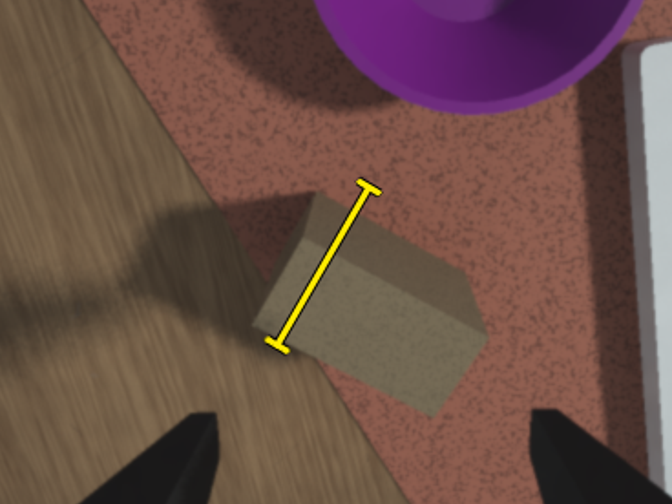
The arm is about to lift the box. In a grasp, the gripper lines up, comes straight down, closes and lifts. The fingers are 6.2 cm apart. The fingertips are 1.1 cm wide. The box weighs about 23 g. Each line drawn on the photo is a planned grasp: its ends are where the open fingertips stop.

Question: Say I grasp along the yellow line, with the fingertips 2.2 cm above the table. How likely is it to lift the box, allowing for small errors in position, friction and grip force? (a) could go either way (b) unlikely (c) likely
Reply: c
